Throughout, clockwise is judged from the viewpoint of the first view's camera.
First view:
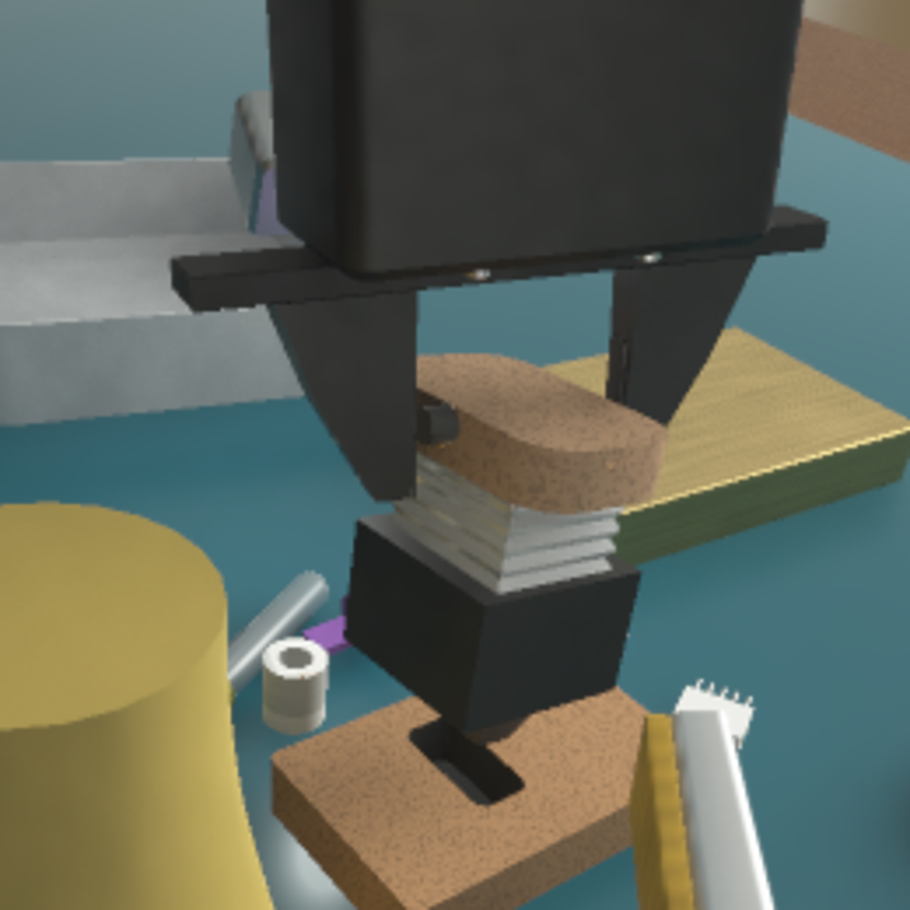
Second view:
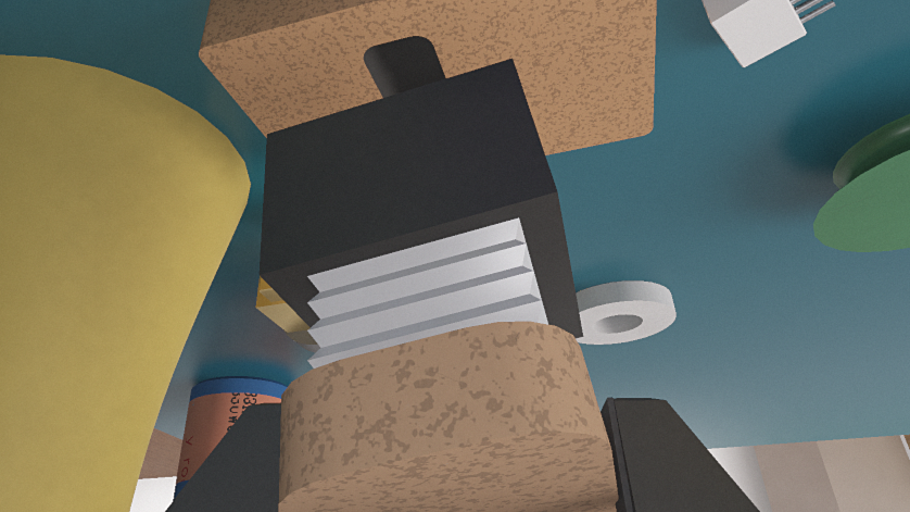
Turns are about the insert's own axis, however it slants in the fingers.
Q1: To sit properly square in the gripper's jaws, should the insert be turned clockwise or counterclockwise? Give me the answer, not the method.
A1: clockwise
